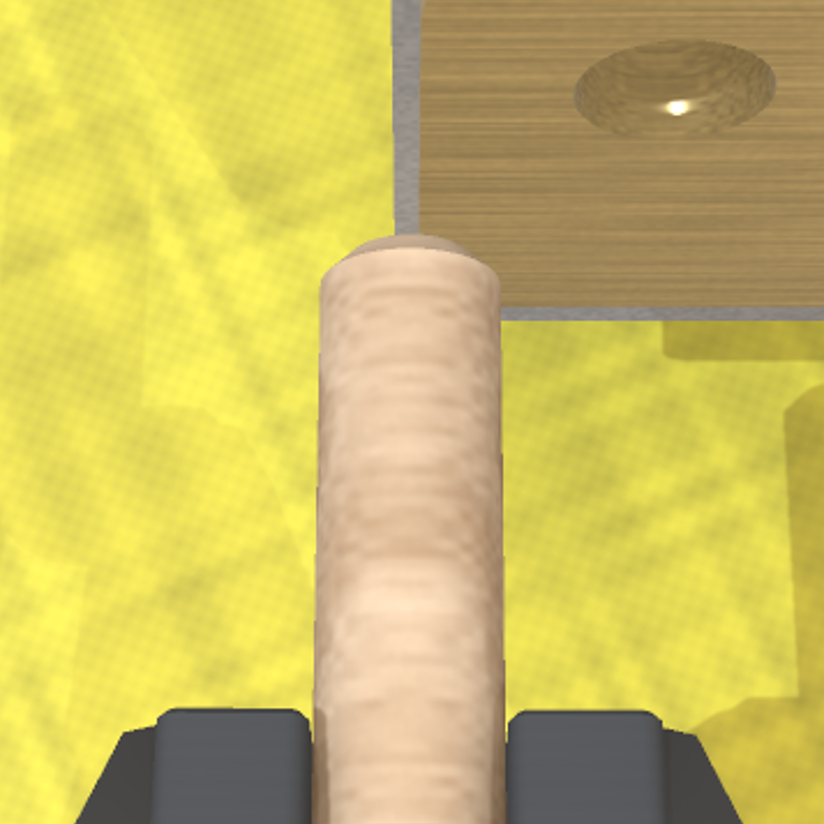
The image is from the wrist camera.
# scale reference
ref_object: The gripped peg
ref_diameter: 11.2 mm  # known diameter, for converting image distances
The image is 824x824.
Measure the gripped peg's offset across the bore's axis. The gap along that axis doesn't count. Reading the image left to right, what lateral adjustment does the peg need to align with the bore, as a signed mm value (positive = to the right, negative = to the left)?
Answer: +17 mm
